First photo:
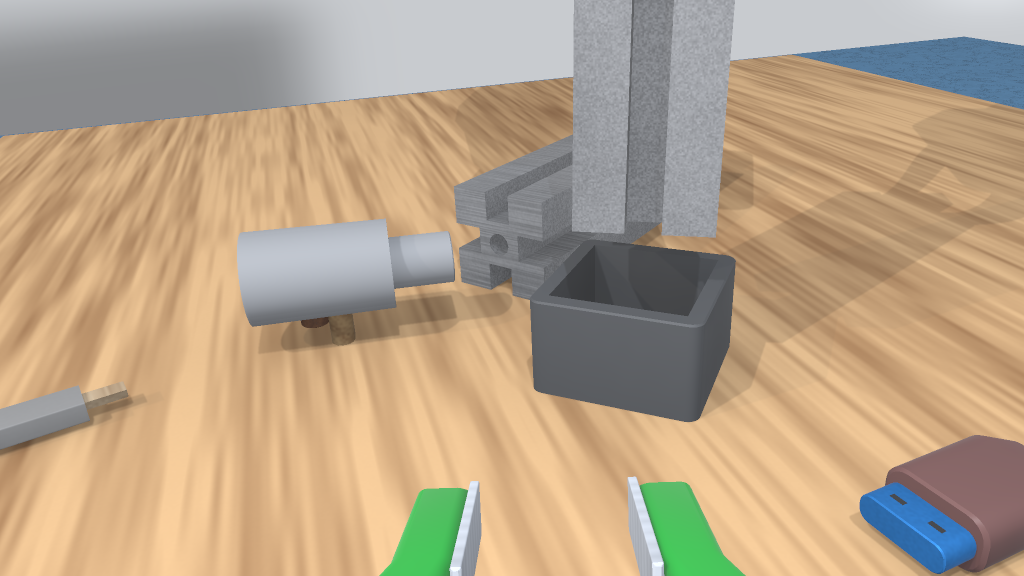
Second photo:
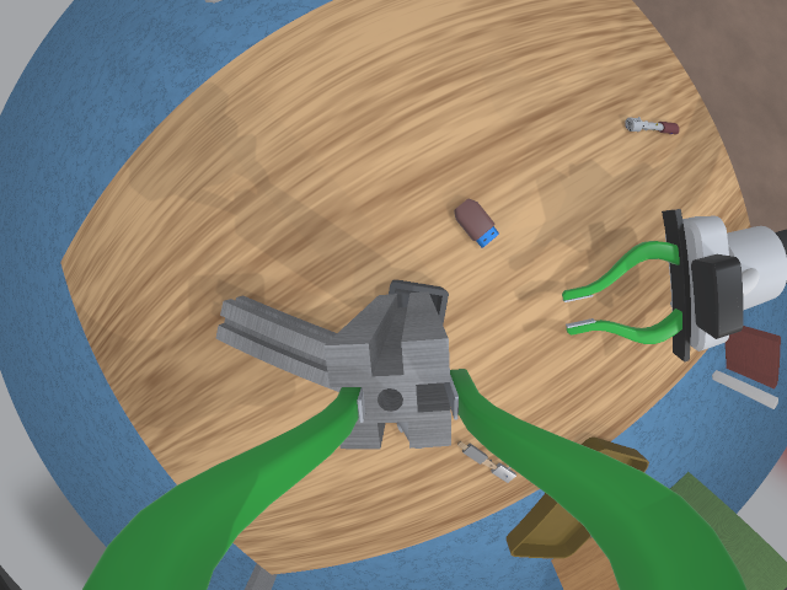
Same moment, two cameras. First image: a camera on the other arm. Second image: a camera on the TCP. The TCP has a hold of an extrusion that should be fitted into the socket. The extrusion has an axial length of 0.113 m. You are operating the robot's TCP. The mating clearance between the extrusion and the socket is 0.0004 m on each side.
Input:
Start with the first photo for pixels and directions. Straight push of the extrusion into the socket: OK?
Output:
No. Tilt the extrusion's tail end 2° toward the camera, pivoting on its tip. Roll it 14° clockwise, as seen from its tail end. Move the extrusion 2 mm left and 6 mm toward the camera. Then guide it straight in.
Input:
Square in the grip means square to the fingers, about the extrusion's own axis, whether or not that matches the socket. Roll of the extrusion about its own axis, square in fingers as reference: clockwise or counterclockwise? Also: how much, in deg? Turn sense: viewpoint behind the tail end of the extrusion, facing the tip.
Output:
counterclockwise, 2°
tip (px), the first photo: (645, 212)
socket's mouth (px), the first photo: (636, 277)
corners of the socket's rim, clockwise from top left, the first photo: (594, 245), (718, 259), (687, 316), (548, 295)
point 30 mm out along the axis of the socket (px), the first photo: (638, 148)
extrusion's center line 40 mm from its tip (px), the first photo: (653, 29)
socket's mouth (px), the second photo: (415, 315)
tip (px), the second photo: (405, 318)
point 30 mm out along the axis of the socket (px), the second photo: (417, 325)
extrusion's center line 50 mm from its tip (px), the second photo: (401, 338)
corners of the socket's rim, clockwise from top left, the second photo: (395, 288), (442, 295), (434, 341), (388, 334)
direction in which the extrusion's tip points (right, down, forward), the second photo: [0.07, -0.11, 0.99]
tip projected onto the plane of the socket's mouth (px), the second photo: (405, 313)
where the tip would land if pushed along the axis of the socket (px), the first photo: (644, 266)
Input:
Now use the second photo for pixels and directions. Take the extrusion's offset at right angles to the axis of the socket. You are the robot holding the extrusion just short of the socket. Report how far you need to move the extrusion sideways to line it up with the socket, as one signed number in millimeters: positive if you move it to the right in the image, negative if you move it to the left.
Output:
+6 mm
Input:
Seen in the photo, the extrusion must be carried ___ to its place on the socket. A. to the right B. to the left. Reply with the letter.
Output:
A
